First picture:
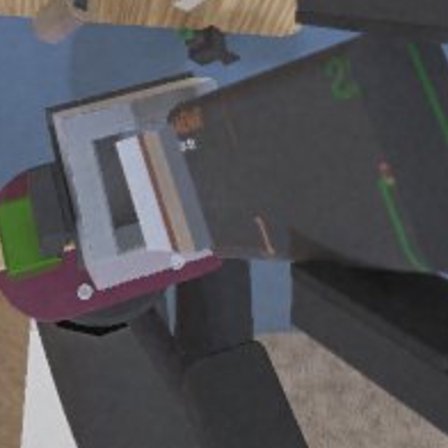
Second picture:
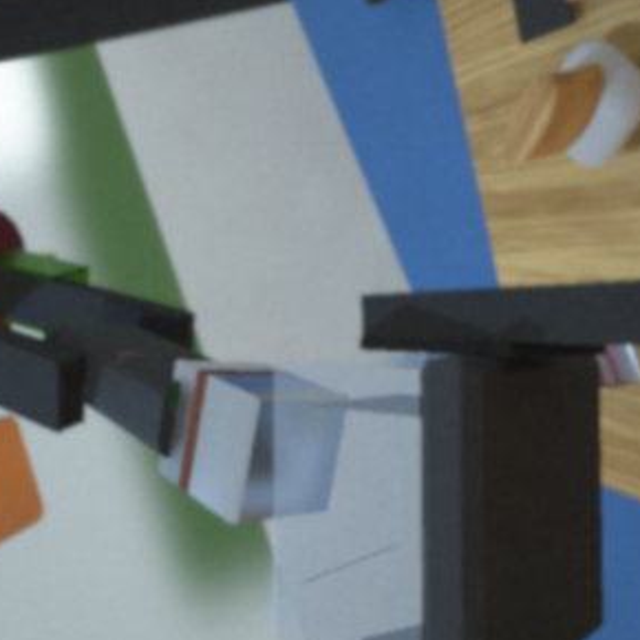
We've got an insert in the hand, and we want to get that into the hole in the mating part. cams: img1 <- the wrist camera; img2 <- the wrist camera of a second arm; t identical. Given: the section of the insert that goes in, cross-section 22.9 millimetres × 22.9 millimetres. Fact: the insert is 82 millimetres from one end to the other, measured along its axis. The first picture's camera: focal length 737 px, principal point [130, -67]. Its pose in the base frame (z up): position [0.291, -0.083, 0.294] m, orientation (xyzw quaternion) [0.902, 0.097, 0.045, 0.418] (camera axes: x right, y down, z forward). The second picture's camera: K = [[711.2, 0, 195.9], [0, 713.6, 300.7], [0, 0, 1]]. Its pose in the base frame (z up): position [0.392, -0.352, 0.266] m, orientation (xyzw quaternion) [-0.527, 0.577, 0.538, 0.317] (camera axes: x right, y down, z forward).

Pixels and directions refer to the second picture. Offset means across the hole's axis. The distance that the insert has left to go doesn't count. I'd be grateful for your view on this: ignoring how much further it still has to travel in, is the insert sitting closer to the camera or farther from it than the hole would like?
farther

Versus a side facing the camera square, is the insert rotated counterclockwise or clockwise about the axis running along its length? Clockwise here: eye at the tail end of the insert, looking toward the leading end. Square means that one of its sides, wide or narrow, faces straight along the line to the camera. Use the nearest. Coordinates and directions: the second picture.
clockwise

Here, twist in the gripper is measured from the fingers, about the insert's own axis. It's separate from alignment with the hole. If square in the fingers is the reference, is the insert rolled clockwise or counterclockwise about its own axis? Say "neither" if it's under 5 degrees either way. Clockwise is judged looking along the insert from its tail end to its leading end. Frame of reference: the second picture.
counterclockwise

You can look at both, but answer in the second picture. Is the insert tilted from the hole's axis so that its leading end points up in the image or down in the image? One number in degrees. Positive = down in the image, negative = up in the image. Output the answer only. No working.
13.2

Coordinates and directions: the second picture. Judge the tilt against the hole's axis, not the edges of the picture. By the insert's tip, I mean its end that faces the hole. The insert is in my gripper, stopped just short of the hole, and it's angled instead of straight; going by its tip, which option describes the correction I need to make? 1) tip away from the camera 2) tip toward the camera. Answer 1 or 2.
1

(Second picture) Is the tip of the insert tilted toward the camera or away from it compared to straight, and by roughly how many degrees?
Toward the camera, 5.0°

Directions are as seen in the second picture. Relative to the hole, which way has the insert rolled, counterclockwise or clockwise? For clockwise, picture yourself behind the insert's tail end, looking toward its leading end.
counterclockwise
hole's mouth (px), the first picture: [159, 180]
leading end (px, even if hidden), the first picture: [175, 178]
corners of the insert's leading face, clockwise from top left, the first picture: [116, 144], [200, 116], [232, 211], [147, 245]
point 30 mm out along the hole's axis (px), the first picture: [192, 201]
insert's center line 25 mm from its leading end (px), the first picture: [225, 170]
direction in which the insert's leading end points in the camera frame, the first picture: [-0.34, 0.35, 0.87]
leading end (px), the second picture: [295, 458]
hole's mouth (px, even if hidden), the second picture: [351, 478]
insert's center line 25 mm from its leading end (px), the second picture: [214, 416]
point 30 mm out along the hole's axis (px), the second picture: [221, 453]
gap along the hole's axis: 1.32 cm
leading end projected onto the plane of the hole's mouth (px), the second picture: [358, 470]
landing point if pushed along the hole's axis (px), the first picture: [161, 170]
